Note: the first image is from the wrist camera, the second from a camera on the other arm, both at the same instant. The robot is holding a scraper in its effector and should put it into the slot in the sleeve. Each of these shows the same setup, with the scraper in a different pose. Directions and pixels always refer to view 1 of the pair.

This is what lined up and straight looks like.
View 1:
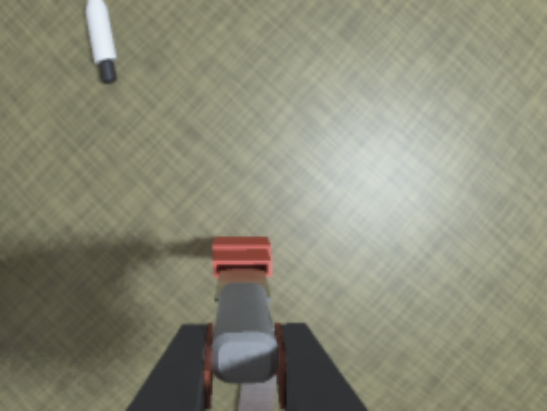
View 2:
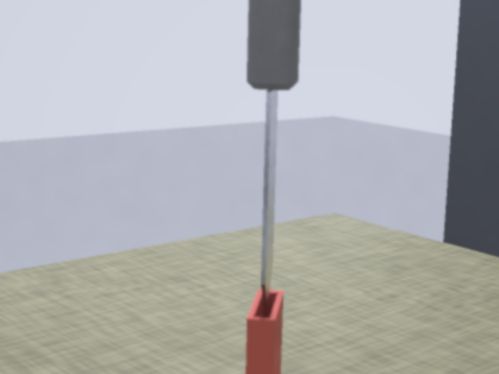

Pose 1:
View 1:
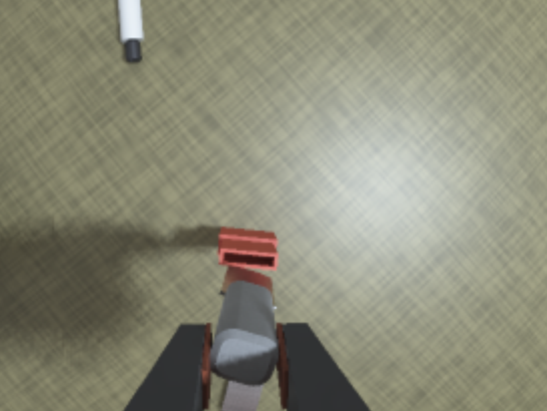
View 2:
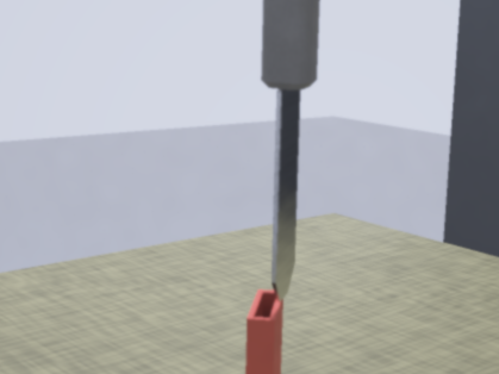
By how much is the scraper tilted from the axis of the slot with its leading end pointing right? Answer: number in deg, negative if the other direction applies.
2
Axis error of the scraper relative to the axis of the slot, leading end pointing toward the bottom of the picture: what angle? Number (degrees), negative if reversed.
0
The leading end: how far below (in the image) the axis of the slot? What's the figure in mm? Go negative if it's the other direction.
5
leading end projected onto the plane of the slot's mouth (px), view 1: (249, 269)
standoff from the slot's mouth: 2 mm
